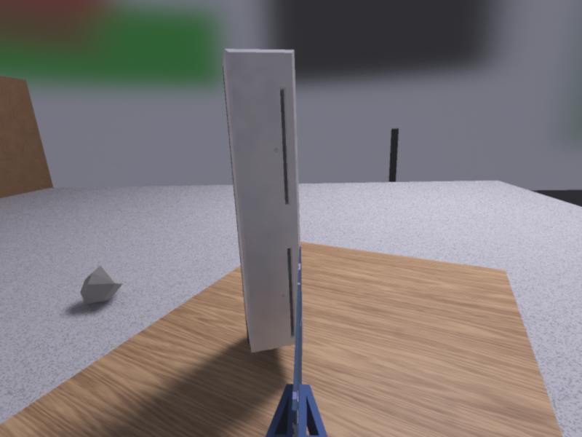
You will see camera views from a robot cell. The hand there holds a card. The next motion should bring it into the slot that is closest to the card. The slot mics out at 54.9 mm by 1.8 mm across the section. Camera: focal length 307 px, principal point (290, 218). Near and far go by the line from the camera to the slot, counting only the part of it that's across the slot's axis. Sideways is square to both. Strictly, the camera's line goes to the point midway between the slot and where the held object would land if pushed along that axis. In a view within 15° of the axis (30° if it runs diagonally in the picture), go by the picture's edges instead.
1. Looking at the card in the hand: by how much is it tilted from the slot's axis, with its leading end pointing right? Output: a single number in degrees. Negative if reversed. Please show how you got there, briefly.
Leading end at (300, 295)
50 mm back along its center line: (299, 374)
If it were straight, that would be at (337, 365)
The difference has a component of 38.5 px left
At about 2.87 px/mm, that's 38.5 / 2.87 = 13.4 mm
Its tail end leans asin(13.4 / 50) = 16° that way, so its leading end points right
=> 16

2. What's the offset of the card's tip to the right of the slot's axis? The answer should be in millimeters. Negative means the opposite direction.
4.4

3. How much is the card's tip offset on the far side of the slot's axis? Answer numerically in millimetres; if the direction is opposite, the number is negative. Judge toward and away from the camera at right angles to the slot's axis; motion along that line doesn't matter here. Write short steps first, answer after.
Leading end at (300, 295), slot at (291, 294)
Gap along the axis ≈ 14.7 mm
Pushed straight in, it lands at (294, 282)
Its miss has a component of 9.6 px to the near side
Scale that way ≈ 1.58 px/mm
Offset = 9.6 / 1.58 = 6.1 mm
=> -6.1

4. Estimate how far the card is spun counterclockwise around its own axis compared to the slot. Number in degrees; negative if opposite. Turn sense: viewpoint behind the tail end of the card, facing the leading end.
-1

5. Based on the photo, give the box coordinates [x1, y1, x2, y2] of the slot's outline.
[287, 249, 294, 336]

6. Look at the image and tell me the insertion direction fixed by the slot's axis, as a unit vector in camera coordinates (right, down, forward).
[-0.23, -0.26, 0.94]

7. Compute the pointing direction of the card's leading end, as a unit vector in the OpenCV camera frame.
[0.04, -0.32, 0.95]
